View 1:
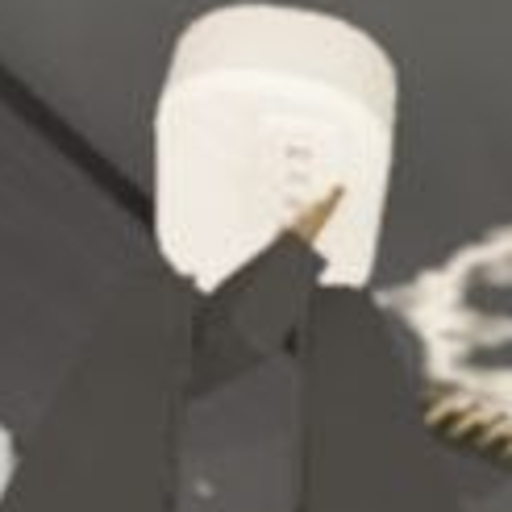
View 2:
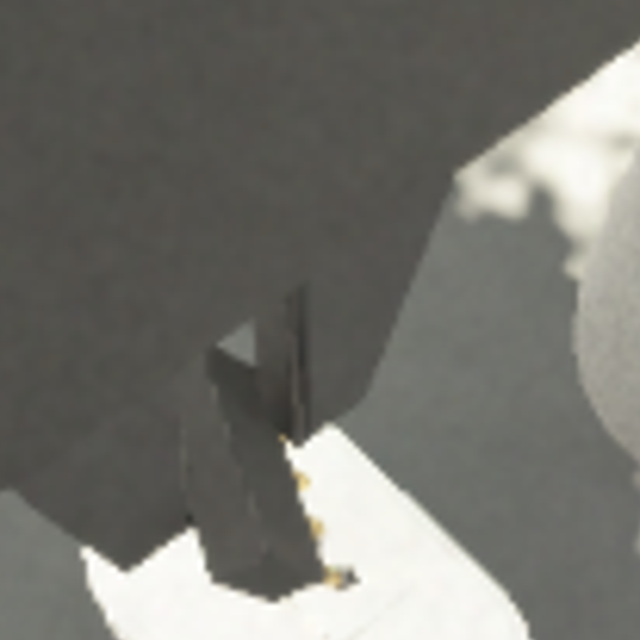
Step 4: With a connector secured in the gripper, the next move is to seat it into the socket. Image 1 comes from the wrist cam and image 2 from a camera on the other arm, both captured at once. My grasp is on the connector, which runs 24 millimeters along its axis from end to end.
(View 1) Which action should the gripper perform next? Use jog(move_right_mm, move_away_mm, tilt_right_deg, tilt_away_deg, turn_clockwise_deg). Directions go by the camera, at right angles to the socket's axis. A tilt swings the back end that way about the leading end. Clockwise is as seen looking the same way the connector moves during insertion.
jog(-2.3, -0.5, 21, 0, -26)
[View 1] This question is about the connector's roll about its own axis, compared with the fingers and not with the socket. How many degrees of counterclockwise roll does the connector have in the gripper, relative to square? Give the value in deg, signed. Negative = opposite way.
-26
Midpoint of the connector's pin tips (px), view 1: [311, 210]
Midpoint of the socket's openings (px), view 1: [295, 193]
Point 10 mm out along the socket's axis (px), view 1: [284, 262]
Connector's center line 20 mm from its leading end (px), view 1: [228, 336]
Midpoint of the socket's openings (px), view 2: [291, 525]
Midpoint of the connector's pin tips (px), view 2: [310, 506]
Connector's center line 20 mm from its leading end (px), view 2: [222, 466]
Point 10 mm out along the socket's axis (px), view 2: [276, 480]
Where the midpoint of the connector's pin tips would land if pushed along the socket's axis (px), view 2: [312, 514]
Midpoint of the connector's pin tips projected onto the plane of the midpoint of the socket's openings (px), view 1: [313, 199]
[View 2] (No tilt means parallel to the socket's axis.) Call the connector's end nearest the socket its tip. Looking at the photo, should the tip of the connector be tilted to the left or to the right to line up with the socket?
To the left.
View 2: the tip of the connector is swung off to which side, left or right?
right
